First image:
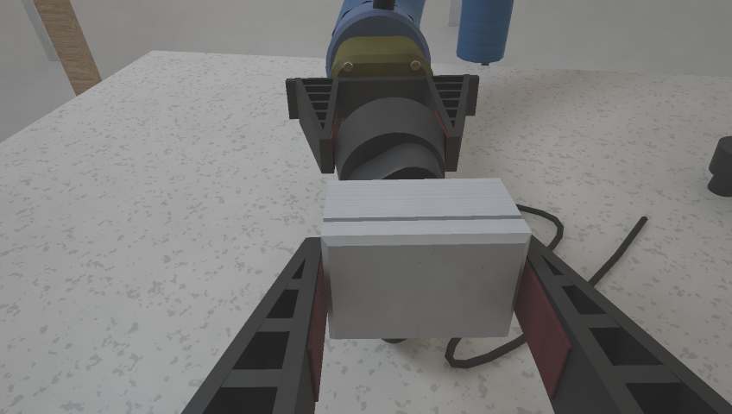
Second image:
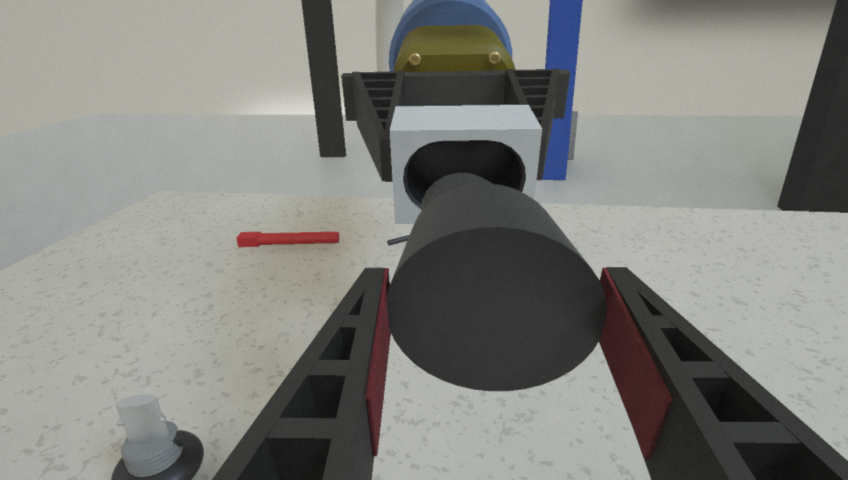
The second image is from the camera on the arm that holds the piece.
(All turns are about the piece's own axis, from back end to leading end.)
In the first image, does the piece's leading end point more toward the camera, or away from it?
Toward
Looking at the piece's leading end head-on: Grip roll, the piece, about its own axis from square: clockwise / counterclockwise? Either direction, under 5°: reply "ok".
Counterclockwise
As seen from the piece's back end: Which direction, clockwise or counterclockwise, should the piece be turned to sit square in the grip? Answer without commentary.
Counterclockwise
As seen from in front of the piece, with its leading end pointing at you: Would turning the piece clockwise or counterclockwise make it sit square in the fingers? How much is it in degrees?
Clockwise, 31°
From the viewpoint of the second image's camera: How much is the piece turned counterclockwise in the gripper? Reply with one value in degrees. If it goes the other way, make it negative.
-31
